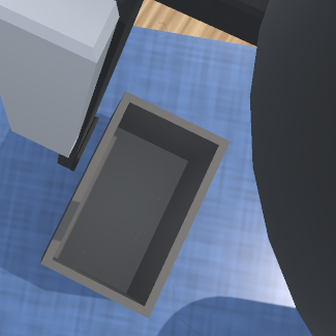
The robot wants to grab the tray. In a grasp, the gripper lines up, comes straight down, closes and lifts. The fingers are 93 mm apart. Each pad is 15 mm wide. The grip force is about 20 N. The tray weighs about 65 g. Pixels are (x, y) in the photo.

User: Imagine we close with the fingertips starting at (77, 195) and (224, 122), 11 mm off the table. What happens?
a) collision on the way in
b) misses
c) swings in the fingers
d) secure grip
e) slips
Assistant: a
